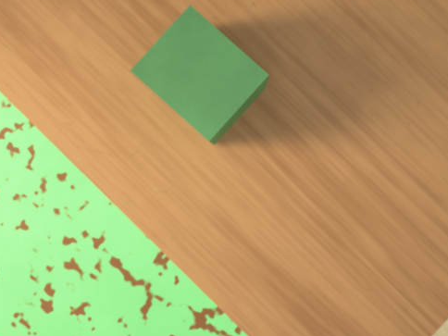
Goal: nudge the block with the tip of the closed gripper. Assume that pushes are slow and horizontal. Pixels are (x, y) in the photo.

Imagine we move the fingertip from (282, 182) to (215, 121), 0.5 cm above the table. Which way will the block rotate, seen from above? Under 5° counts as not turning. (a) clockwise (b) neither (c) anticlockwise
a
